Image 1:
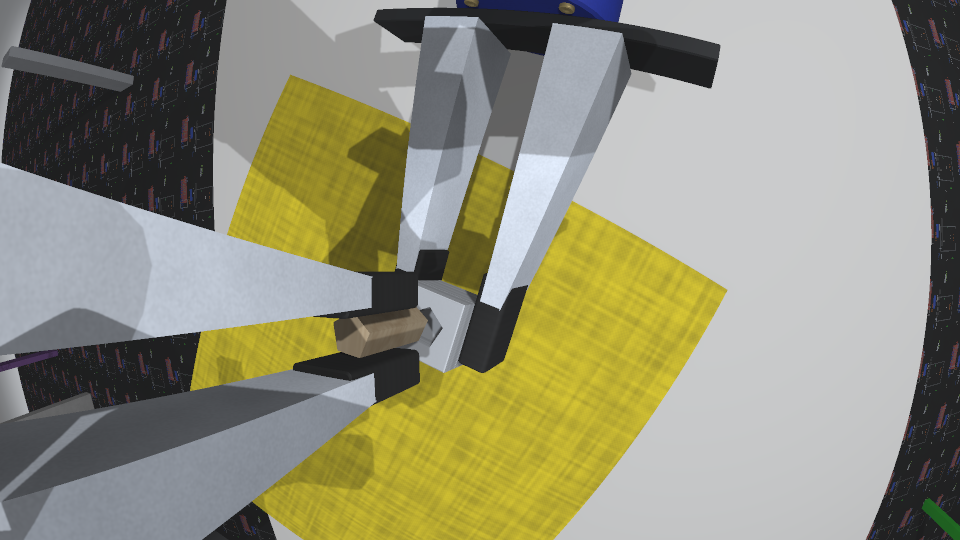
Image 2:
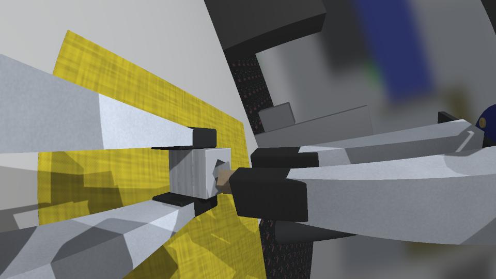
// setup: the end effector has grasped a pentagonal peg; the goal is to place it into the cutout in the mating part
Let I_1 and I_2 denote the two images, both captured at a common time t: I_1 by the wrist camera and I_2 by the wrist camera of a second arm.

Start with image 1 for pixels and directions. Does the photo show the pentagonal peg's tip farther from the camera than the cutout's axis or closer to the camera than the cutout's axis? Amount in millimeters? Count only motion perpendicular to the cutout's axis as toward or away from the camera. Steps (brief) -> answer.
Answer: Image 1: tip at (410, 322), cutout at (424, 326)
Image 2: tip at (223, 180), cutout at (220, 171)
Let g be the gap along the axis, d the offset away from image 1's camera, and s the offset downward in image 1
s ≈ -2.2 mm
In image 1 it looks 4.1 mm out along the axis: 0.53 g + 0.85 d + 0.01 s = 4.1
In image 2 it looks 2.0 mm out along the axis: 0.85 g + 0.35 d + 0.39 s = 2.0
Solving: g = 1.8 mm, d = 3.7 mm
=> farther, 3.7 mm
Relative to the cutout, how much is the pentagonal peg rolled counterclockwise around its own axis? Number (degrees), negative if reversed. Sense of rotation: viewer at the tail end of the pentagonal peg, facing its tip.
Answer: 10
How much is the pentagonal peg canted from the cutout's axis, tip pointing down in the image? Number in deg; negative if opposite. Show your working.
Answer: Tip at (410, 322)
30 mm back along its center line: (352, 334)
If it were straight, that would be at (349, 333)
The difference has a component of 2.1 px down in the image
At about 3.78 px/mm, that's 2.1 / 3.78 = 0.6 mm
Its tail end leans asin(0.6 / 30) = 1° that way, so its tip points up in the image
=> -1
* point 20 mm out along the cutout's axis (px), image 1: (387, 334)
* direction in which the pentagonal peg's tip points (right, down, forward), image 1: [0.38, 0.00, 0.93]
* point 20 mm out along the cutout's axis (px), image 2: (257, 174)
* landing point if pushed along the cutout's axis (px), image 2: (220, 180)
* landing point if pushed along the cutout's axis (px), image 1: (413, 321)
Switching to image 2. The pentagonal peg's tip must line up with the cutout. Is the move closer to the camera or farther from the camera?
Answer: closer
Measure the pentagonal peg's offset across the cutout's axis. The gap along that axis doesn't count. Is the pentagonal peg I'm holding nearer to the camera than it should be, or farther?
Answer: It's farther than it should be.
